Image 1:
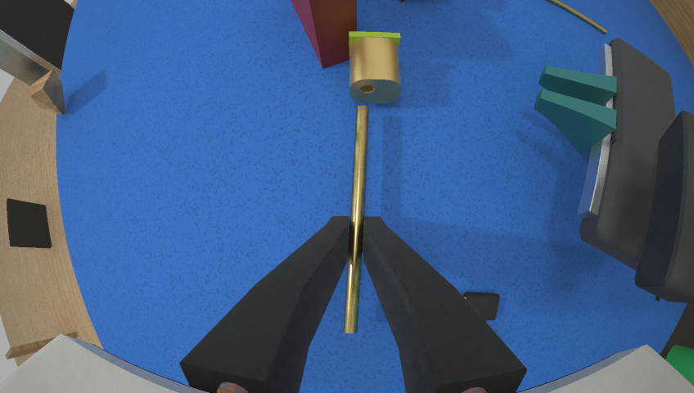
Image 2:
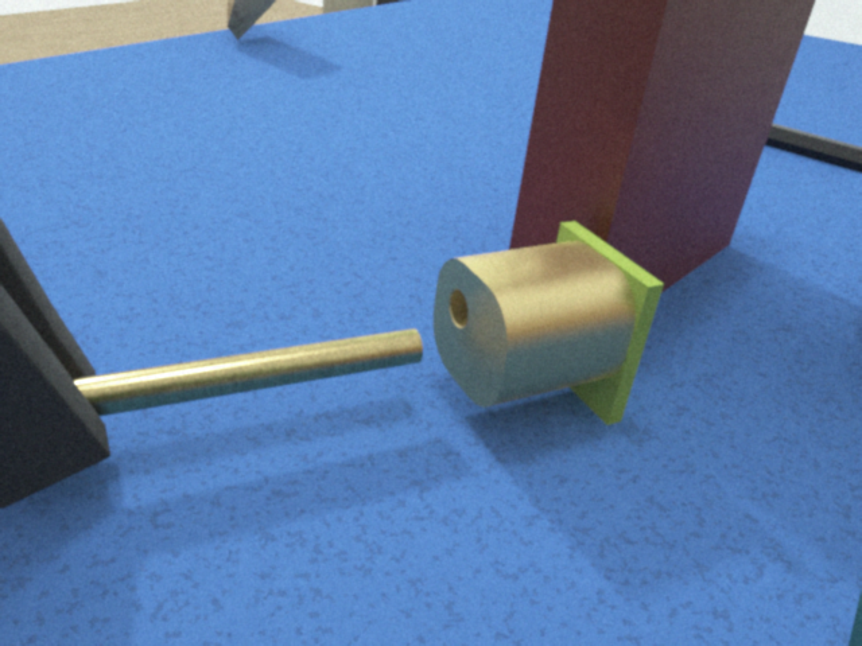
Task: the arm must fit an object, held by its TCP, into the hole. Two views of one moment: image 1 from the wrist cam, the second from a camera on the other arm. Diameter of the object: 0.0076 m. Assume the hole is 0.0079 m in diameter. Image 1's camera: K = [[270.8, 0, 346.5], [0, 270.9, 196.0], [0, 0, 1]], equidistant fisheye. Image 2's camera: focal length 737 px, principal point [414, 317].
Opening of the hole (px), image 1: [367, 89]
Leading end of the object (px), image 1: [362, 108]
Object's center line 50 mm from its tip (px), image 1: [358, 191]
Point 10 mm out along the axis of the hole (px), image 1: [367, 104]
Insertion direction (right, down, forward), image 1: [0.02, -0.99, 0.14]
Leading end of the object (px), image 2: [415, 345]
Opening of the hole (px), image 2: [458, 308]
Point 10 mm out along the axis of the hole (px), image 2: [415, 315]
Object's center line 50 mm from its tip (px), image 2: [174, 383]
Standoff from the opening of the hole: 8 mm
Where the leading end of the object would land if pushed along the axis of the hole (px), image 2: [447, 339]
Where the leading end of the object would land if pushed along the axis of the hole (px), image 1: [362, 97]
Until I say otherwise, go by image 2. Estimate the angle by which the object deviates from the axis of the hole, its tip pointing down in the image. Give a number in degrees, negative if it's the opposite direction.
1.8
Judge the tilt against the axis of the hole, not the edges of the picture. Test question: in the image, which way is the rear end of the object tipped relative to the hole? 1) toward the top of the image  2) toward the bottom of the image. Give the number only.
1
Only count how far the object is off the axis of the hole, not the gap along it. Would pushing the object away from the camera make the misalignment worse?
Yes
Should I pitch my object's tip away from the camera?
Yes.
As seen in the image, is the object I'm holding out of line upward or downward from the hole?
downward
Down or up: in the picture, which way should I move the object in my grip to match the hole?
up
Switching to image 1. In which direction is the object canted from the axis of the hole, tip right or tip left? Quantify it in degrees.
Right, 2.4°
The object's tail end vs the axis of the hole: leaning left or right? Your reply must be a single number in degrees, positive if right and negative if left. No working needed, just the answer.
-2.4
